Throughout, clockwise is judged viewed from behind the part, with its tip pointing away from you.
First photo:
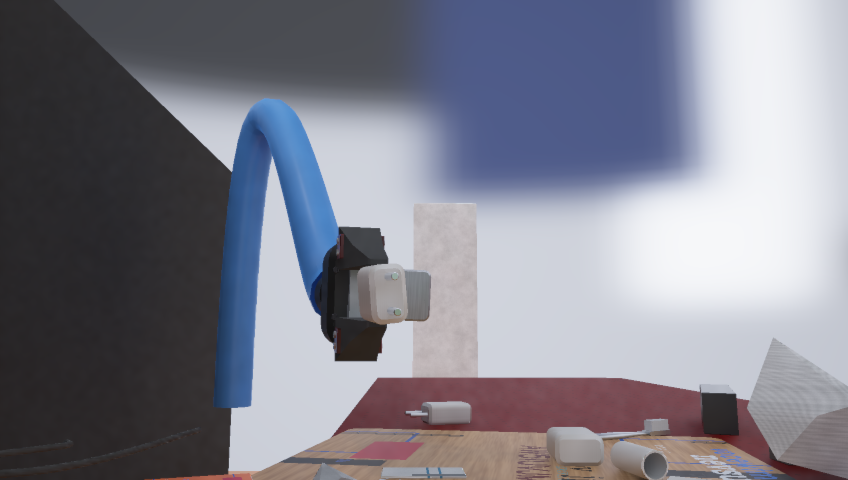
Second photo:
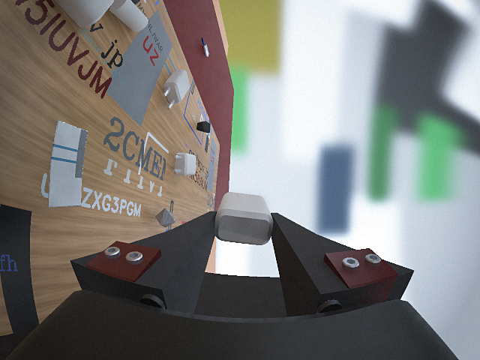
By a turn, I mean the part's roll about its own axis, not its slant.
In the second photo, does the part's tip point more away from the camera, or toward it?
away

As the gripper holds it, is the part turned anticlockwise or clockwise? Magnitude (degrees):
clockwise, 6°
